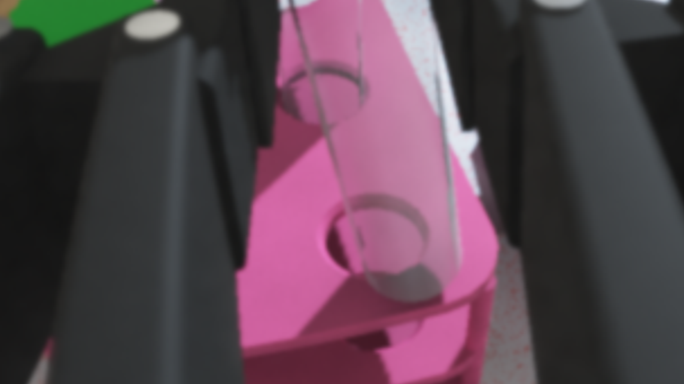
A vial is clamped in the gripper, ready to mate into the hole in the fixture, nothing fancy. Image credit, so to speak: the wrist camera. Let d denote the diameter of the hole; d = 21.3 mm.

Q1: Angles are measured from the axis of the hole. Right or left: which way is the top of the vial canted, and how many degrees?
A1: Left, 6 degrees

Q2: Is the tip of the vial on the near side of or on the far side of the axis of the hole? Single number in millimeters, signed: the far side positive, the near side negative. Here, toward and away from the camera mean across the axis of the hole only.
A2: -9.0

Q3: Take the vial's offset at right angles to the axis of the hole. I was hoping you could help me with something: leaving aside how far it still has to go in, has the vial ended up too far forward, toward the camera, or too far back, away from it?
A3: forward

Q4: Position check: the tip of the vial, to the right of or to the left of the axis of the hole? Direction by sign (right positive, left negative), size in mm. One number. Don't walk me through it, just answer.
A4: +8.0

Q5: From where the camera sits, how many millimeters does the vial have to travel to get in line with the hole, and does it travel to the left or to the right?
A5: 8.0 mm, to the left

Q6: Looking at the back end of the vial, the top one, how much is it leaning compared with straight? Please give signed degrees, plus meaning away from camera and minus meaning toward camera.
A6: -7°
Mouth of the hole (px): (373, 234)
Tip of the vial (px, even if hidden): (412, 260)
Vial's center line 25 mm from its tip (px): (399, 197)
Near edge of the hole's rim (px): (372, 274)
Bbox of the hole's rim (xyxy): [323, 197, 423, 273]
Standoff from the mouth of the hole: 3.0 mm
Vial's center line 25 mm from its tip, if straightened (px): (414, 183)
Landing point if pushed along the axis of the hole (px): (412, 268)
